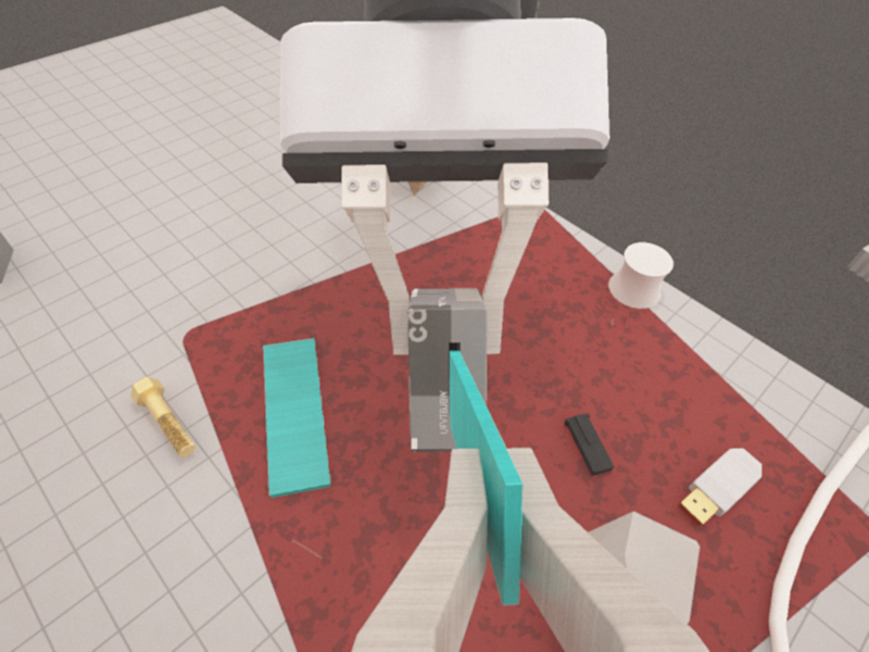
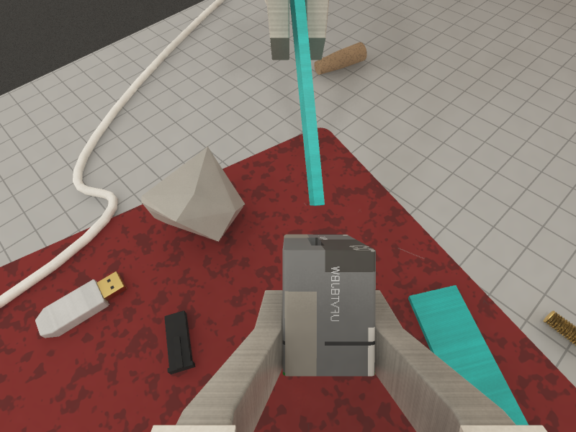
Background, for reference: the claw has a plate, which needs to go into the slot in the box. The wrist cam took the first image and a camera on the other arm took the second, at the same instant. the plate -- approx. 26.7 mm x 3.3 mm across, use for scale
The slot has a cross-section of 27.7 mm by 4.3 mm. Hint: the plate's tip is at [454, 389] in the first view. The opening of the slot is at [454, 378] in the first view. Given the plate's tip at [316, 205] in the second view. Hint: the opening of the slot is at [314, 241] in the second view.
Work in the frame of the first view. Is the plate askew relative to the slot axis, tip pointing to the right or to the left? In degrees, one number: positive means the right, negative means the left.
-6

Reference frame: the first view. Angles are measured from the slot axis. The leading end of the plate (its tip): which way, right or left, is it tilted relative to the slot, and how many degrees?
Left, 6°

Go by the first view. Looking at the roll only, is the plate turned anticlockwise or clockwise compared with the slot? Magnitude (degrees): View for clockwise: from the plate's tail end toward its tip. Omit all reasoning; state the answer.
0 degrees

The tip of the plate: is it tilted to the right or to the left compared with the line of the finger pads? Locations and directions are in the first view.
Left

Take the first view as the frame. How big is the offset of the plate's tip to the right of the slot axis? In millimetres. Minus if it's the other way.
-0.4
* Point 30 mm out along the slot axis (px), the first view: [457, 411]
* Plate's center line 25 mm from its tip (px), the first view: [465, 419]
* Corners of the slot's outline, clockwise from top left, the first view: [448, 342], [460, 342], [460, 414], [449, 414]
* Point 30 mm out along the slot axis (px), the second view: [315, 158]
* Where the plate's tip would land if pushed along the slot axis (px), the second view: [316, 241]
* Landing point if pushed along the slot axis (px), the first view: [453, 376]
